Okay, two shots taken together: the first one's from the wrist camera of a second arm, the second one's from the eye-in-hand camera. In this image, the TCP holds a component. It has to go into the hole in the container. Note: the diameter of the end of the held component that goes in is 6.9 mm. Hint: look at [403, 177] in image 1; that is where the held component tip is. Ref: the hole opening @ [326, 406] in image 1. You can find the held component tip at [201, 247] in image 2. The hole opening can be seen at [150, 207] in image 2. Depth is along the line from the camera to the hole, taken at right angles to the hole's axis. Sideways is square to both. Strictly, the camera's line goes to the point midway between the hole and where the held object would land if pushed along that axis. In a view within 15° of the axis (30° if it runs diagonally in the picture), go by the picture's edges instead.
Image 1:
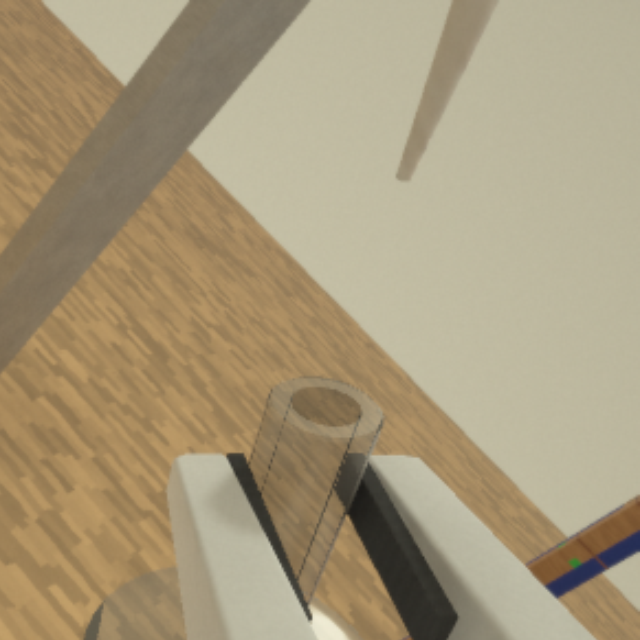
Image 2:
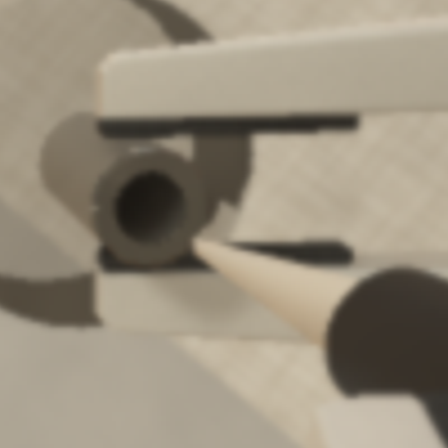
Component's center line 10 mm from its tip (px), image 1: [447, 68]
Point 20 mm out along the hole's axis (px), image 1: [385, 238]
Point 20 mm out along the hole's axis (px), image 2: [188, 235]
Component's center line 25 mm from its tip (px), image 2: [298, 294]
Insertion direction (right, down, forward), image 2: [-0.04, -0.30, 0.95]
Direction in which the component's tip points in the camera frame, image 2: [-0.15, -0.29, 0.94]
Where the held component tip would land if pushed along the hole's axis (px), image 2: [150, 210]
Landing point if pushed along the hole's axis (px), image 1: [323, 406]

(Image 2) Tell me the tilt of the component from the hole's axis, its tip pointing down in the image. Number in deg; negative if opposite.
0

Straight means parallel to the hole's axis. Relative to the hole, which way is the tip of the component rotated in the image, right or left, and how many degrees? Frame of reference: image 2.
Left, 6 degrees

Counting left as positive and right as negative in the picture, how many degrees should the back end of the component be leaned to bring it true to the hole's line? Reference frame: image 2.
6°

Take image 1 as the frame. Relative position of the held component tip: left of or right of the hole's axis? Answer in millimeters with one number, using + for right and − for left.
-0.2
